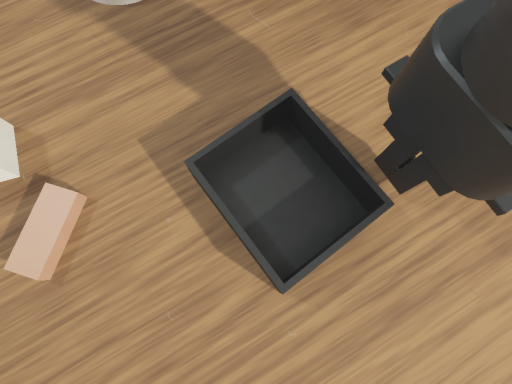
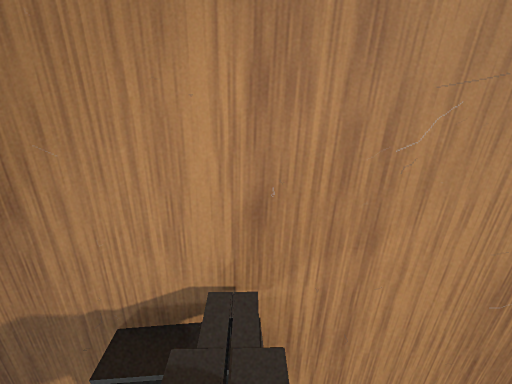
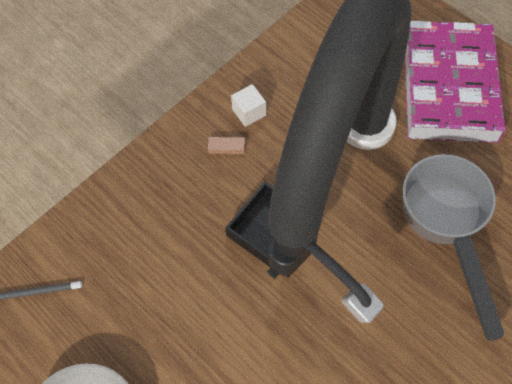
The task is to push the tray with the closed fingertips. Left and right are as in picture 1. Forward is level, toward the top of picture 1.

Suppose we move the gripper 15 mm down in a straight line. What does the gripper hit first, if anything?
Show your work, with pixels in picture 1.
Path of the gripper's tip: [395, 171] to [385, 178]
Height above the table: 10 mm to -6 mm
After 10 mm, a finger hits the table at [397, 172].
Answer: The table
